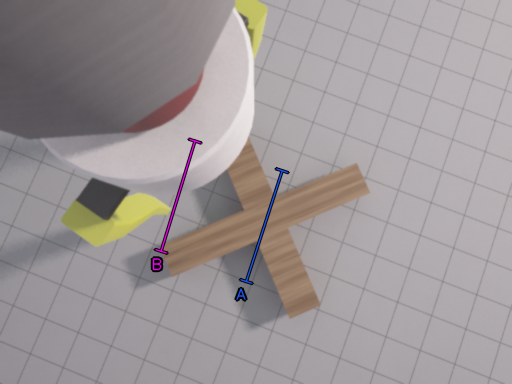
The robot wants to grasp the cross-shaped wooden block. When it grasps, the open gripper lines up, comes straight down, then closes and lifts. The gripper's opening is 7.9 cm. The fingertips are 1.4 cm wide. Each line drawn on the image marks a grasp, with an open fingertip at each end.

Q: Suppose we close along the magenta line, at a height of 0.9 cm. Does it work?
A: No
